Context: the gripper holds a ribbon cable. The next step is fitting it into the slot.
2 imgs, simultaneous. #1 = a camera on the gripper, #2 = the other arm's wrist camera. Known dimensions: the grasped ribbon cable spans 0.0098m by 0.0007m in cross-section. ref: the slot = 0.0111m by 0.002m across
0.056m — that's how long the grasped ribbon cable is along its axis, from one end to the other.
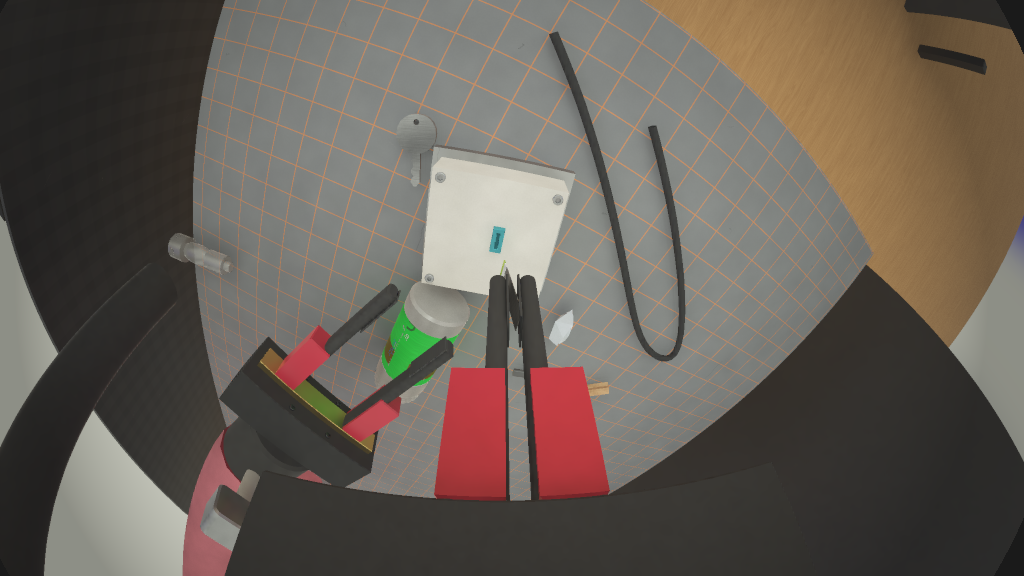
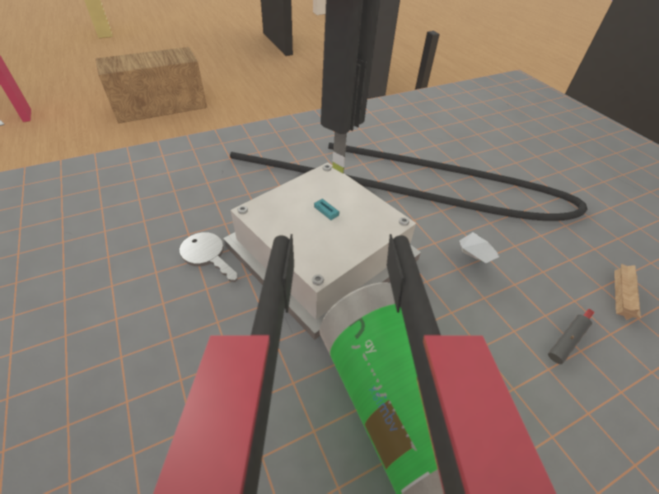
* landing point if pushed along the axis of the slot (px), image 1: (504, 246)
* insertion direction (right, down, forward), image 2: [-0.04, 0.68, 0.74]
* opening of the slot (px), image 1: (496, 241)
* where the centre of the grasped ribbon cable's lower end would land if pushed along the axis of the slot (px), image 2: (335, 205)
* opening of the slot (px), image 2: (326, 206)
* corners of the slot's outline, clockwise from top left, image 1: (496, 233), (500, 233), (496, 249), (493, 249)

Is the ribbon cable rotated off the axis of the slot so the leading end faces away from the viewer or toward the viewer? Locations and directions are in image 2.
toward
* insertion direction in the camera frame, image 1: [0.05, -0.55, 0.83]
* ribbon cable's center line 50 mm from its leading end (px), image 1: (516, 314)
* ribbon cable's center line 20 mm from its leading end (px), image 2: (340, 136)

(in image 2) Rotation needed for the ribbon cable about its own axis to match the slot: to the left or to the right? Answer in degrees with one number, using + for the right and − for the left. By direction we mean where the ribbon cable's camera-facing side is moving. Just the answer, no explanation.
4
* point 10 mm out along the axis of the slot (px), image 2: (327, 194)

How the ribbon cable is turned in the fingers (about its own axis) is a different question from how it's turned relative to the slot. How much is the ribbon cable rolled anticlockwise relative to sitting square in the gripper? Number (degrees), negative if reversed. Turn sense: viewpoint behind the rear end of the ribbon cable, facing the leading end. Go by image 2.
-15
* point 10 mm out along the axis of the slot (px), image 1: (495, 248)

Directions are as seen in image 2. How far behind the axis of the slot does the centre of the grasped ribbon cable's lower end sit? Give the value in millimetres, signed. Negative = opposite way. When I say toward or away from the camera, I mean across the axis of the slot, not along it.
1.8

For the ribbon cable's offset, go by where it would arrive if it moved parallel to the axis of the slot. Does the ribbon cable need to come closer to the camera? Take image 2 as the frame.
Yes.
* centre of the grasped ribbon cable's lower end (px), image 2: (337, 170)
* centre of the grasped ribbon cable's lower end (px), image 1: (502, 268)

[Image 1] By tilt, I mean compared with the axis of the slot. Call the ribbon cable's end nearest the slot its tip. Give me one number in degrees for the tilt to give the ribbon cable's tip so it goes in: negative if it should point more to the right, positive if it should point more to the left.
-9°

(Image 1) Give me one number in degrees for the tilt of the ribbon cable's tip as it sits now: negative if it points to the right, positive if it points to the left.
+9°
